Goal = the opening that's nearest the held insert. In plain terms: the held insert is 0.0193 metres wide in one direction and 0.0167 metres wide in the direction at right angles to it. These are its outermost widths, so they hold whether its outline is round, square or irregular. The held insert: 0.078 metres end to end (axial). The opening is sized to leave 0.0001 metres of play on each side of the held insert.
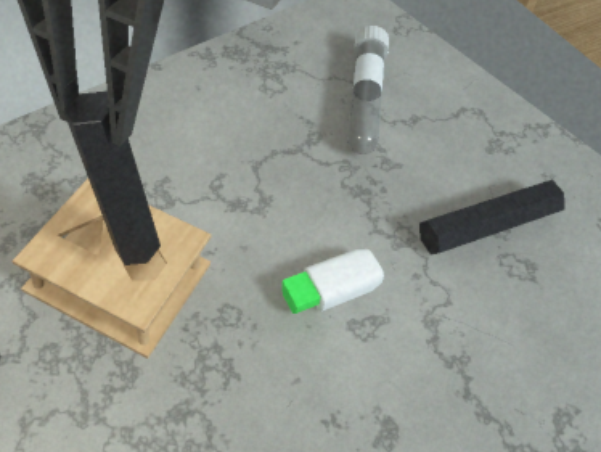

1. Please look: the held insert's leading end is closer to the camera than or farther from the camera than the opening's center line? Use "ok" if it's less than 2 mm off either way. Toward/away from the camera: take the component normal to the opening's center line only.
Closer
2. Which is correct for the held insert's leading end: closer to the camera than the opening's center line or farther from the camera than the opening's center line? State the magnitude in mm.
3.0 mm closer
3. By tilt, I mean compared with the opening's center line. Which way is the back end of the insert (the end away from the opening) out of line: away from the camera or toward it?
Away from the camera
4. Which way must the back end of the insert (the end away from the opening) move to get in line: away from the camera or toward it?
Toward it
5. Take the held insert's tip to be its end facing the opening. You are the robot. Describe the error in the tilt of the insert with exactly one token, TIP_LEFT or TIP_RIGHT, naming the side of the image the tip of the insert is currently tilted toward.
TIP_RIGHT
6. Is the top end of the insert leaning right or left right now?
Left
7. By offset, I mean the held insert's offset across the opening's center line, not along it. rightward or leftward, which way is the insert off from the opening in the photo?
leftward
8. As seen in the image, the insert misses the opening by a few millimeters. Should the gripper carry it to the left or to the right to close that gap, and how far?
To the right, 2.1 mm
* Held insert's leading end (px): (138, 248)
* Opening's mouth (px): (144, 263)
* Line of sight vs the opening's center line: 33 degrees
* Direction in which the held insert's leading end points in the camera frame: [0.09, 0.76, 0.65]
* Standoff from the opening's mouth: 16.1 mm
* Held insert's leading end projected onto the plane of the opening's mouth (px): (140, 269)
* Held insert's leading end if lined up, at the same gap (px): (142, 242)
